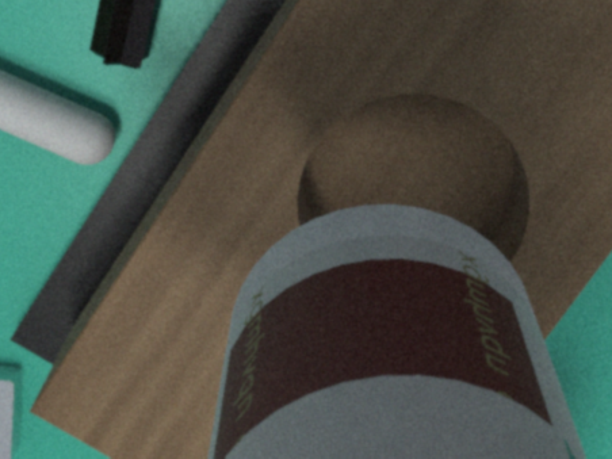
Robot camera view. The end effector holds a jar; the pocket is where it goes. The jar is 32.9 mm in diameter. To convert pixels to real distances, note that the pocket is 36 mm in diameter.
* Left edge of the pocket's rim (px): (298, 219)

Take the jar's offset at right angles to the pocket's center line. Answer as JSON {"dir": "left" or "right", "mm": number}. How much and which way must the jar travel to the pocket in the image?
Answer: {"dir": "right", "mm": 6.3}

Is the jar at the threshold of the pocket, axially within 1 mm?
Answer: No
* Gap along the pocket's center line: 39.0 mm
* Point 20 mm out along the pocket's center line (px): (426, 273)

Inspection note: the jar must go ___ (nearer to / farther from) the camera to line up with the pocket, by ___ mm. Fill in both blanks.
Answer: Farther from, 5.1 mm
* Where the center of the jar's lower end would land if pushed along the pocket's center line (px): (368, 179)
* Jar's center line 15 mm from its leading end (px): (390, 436)

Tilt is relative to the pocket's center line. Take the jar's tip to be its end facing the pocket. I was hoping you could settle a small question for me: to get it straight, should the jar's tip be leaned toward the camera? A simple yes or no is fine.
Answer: No
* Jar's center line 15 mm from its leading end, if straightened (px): (388, 425)
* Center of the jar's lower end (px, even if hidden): (380, 329)
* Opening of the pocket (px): (413, 205)
